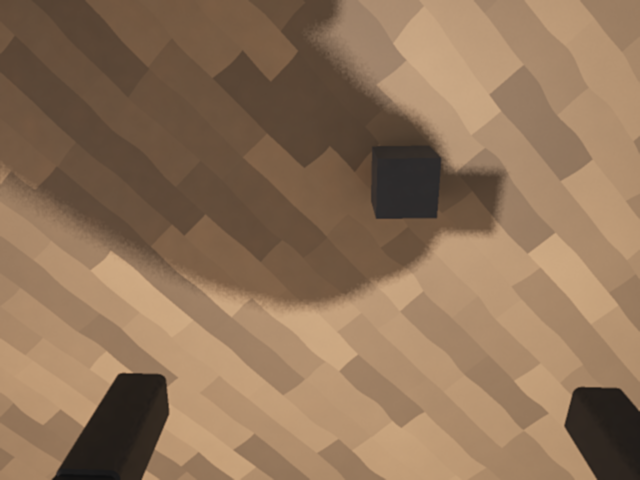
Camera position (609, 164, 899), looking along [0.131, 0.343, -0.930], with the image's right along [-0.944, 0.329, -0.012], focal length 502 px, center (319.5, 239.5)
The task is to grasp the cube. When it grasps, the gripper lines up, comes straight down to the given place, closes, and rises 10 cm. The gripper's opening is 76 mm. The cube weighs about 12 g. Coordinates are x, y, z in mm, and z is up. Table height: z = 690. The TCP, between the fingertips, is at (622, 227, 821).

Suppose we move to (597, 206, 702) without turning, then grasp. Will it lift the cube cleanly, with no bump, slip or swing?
No.

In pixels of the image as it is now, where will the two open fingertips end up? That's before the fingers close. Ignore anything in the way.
(294, 137) and (489, 143)
